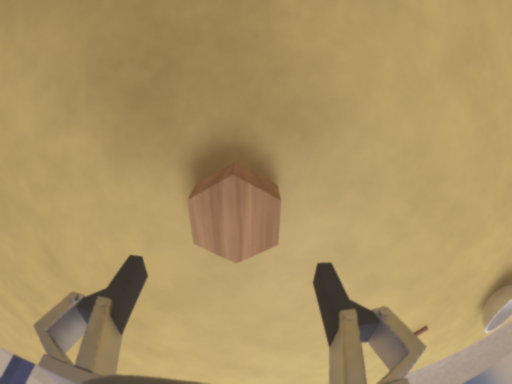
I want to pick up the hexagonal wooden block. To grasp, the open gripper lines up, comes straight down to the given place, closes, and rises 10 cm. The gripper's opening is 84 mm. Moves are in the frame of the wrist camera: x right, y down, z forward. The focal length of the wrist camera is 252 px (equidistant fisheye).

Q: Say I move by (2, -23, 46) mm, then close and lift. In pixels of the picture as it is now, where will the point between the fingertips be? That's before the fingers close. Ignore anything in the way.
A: (238, 216)

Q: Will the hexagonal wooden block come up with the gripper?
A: Yes.

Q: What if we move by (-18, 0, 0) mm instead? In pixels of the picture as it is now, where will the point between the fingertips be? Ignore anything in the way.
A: (191, 271)

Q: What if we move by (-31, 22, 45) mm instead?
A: (190, 280)

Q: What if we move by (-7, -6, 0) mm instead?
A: (213, 259)

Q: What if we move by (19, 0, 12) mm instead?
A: (266, 266)

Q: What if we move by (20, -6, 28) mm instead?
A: (266, 248)

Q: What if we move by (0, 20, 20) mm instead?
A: (232, 294)

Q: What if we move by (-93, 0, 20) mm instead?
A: (91, 251)
